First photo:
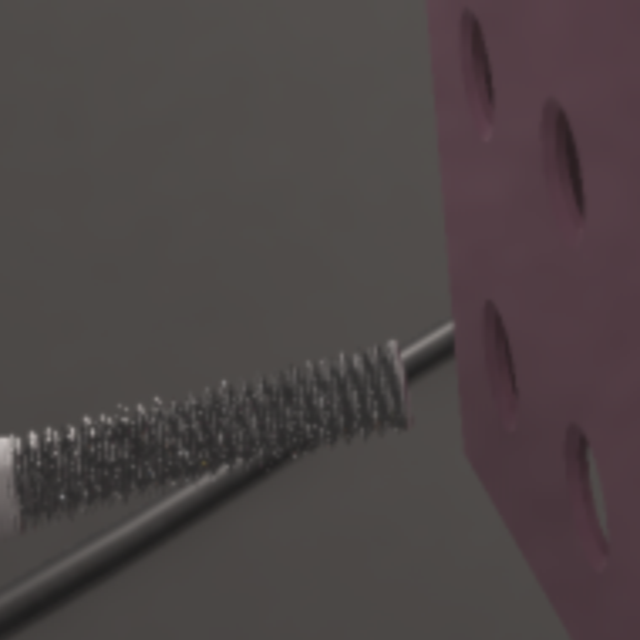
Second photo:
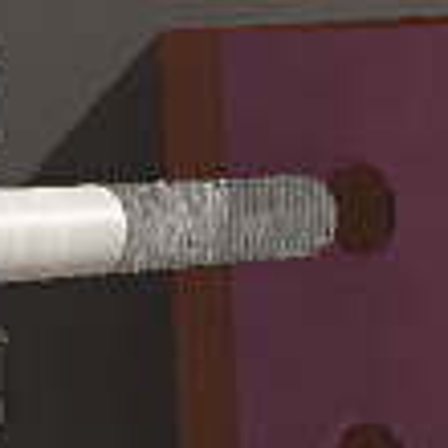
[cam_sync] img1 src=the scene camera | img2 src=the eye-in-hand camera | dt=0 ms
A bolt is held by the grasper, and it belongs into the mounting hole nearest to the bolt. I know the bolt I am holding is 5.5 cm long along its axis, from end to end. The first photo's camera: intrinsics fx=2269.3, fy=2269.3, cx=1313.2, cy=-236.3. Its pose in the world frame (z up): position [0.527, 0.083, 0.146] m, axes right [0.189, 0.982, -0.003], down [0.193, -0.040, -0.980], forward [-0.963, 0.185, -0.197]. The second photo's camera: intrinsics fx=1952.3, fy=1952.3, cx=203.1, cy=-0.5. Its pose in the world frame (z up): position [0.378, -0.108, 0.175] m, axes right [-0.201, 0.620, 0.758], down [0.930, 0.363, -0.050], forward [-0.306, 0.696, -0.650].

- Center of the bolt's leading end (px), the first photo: (403, 383)
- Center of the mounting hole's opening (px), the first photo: (499, 365)
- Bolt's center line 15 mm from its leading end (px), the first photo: (209, 434)
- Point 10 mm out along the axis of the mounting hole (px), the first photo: (377, 395)
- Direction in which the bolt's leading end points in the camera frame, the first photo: [0.87, -0.15, 0.48]
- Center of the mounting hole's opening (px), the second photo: (351, 209)
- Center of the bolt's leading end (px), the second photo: (307, 215)
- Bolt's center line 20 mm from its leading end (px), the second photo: (166, 224)
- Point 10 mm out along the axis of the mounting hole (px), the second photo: (291, 219)
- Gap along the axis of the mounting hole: 8 mm
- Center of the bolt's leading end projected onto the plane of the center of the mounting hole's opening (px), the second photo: (354, 208)
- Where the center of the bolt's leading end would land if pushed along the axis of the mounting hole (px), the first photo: (498, 360)
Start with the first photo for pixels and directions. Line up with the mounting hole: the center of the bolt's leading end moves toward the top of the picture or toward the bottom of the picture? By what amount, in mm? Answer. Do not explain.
0 mm
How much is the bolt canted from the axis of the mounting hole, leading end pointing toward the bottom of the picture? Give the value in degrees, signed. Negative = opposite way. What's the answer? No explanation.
-1.1
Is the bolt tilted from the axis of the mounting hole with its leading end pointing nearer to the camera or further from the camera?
Nearer
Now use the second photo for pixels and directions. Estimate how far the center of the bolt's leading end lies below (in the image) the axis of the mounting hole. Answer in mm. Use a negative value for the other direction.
0
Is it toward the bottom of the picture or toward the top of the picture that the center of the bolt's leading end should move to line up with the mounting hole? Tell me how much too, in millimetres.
0 mm
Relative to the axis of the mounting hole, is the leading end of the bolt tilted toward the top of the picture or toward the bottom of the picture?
Down
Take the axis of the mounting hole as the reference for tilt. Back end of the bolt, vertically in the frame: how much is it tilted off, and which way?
3.5°, up
